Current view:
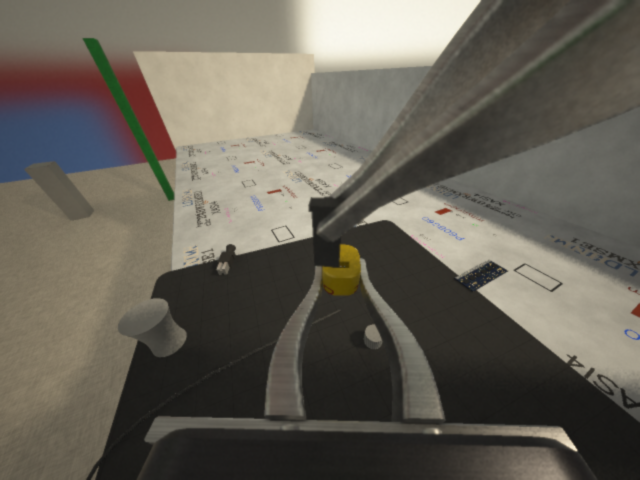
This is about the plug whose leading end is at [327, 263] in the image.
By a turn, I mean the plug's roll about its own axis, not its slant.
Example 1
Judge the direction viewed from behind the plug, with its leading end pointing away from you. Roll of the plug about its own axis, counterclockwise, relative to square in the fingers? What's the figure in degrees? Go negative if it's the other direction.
-5
